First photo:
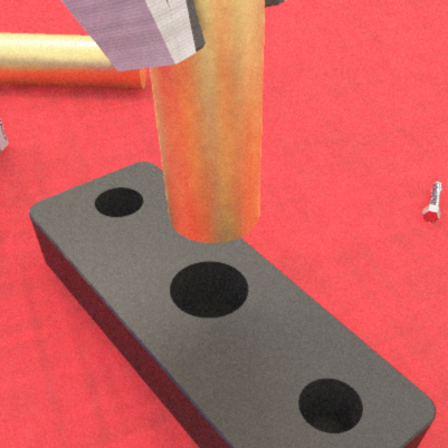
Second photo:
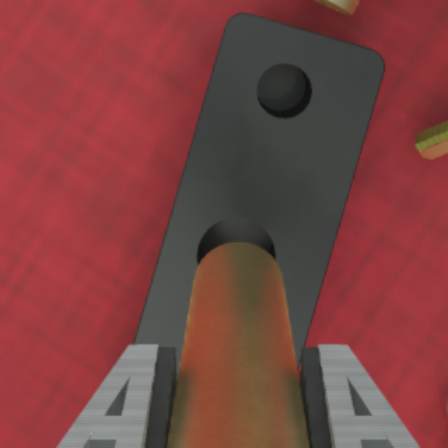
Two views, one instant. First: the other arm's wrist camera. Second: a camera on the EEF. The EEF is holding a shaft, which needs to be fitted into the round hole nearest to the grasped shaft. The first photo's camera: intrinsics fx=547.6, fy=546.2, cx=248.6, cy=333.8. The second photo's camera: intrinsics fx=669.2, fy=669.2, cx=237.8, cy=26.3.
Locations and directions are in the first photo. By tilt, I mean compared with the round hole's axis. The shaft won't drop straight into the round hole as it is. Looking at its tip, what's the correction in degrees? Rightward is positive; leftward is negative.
-1.8°
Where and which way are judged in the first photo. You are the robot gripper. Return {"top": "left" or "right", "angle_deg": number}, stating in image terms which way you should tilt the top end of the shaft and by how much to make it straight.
{"top": "right", "angle_deg": 1.8}
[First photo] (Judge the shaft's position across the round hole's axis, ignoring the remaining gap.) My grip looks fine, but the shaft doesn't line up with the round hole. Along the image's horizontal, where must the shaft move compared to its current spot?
To the left of it.
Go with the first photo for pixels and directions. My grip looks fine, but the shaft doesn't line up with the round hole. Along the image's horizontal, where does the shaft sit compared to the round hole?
To the right of it.
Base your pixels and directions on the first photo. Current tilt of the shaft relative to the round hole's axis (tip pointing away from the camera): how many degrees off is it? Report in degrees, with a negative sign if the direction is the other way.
-1.4
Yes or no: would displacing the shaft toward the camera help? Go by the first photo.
No
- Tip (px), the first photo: (214, 213)
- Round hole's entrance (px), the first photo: (209, 288)
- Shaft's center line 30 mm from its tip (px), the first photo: (206, 55)
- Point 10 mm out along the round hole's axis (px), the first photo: (208, 256)
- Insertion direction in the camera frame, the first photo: [-0.04, 0.63, 0.78]
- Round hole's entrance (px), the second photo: (236, 256)
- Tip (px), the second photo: (238, 286)
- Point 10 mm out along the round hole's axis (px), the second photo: (236, 273)
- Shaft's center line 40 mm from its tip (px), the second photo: (238, 413)
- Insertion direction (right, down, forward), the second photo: [0.00, 0.00, 1.00]
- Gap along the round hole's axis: 23.0 mm
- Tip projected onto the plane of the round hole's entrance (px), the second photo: (238, 247)
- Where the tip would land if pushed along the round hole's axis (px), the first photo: (215, 293)
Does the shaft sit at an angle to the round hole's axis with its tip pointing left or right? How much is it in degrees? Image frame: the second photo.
0.0°
